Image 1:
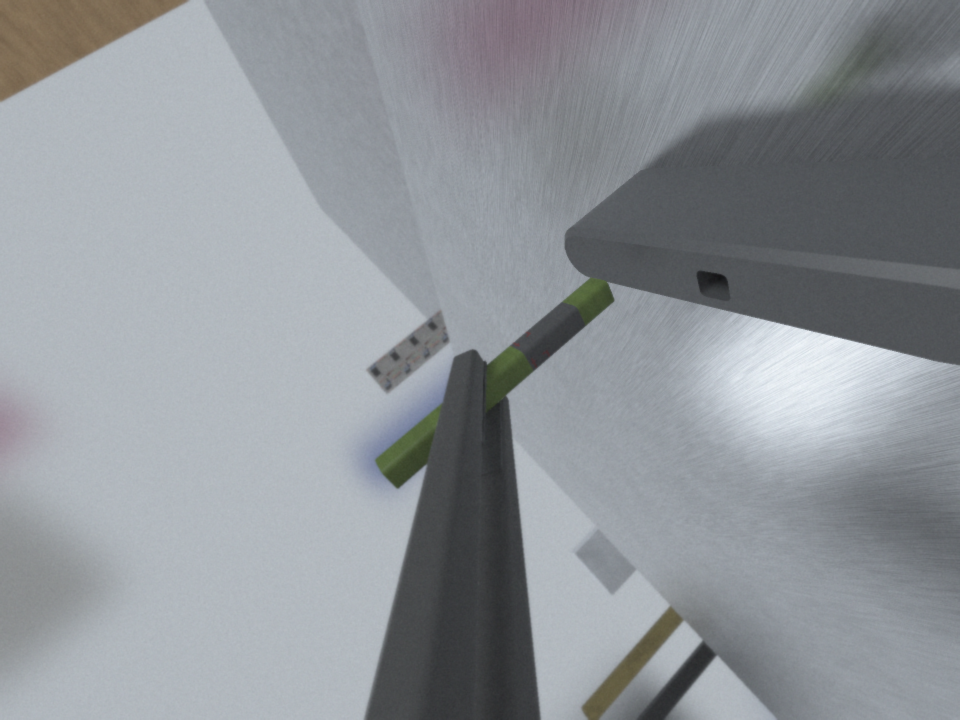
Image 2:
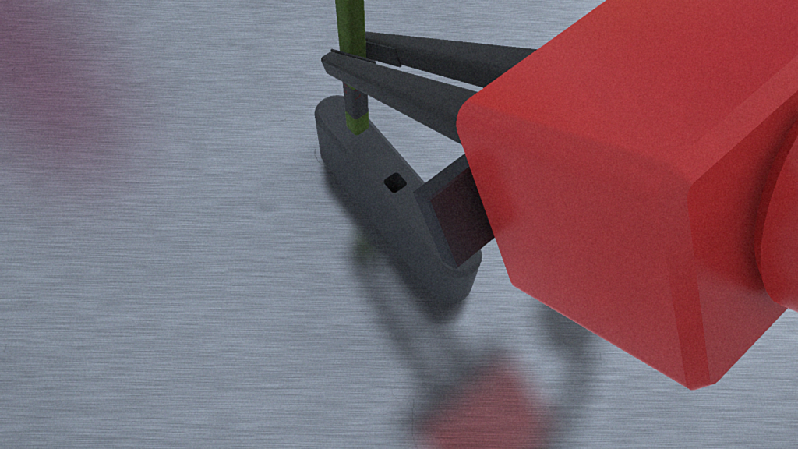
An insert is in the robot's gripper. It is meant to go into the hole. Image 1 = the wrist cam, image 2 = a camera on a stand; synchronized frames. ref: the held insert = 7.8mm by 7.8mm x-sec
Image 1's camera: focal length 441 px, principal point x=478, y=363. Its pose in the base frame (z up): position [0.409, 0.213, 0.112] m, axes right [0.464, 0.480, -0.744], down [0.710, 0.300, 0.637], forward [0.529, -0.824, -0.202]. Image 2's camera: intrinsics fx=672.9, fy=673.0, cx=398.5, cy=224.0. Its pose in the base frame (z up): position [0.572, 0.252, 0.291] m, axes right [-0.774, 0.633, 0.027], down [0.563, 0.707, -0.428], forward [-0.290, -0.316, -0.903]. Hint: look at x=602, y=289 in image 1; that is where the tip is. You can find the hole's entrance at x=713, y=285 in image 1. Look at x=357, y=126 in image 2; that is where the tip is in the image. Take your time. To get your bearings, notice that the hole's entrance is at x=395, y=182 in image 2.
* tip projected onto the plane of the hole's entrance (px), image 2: x=358, y=139
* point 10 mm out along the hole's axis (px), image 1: x=686, y=311
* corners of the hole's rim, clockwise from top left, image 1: x=695, y=269, x=726, y=274, x=731, y=302, x=700, y=295
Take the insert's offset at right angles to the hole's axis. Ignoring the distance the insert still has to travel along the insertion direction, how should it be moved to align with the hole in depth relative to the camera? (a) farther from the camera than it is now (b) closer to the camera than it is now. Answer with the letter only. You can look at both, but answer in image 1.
b
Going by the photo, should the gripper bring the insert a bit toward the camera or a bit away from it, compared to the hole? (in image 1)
A bit toward the camera, 20.0 mm.
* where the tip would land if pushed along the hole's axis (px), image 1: x=626, y=268
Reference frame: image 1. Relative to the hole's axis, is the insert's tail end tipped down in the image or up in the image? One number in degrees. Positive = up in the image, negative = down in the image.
1
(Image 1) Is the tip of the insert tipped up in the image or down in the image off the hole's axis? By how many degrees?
1° down
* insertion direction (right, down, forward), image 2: [-0.03, 0.43, 0.90]
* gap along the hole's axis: 10.3 mm
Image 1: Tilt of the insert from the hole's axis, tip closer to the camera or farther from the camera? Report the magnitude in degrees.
1° closer
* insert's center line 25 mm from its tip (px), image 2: x=355, y=90
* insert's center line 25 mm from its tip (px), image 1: x=539, y=343
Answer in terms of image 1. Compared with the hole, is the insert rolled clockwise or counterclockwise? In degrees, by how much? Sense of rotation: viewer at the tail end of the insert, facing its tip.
3° counterclockwise
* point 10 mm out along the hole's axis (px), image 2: x=395, y=171
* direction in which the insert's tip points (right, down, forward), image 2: [-0.02, 0.44, 0.90]
